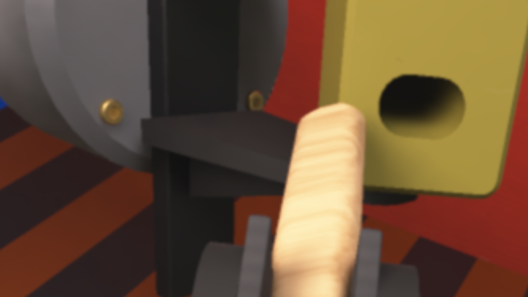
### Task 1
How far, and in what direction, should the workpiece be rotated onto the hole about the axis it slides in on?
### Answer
21 degrees clockwise
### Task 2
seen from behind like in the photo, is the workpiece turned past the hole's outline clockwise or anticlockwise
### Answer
anticlockwise
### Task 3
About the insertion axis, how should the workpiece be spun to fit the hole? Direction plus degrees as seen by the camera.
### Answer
CW 21°
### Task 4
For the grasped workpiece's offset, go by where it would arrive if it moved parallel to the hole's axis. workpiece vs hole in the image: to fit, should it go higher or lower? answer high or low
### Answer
high
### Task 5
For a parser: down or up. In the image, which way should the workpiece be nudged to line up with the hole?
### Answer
up
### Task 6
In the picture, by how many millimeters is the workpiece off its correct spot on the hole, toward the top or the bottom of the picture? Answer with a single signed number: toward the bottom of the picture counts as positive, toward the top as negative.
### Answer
+0.8 mm
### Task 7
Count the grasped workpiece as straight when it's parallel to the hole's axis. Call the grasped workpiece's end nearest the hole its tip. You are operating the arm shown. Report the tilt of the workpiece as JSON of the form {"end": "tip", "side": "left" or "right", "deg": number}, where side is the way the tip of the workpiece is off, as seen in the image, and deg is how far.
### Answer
{"end": "tip", "side": "right", "deg": 8}
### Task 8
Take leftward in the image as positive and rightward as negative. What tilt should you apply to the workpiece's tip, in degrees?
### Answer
8°
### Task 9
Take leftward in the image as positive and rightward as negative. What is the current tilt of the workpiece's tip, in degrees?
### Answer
-8°
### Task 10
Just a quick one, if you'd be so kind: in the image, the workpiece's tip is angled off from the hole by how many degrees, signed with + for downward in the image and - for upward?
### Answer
-12°
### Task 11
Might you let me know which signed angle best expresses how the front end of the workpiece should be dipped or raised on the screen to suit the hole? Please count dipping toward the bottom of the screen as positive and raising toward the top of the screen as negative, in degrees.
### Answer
+12°
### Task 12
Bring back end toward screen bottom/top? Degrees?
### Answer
Toward screen top, 12°
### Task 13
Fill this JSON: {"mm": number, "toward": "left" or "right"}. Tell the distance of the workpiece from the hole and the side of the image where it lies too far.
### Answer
{"mm": 13.3, "toward": "left"}
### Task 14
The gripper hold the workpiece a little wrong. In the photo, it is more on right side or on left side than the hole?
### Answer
Left side
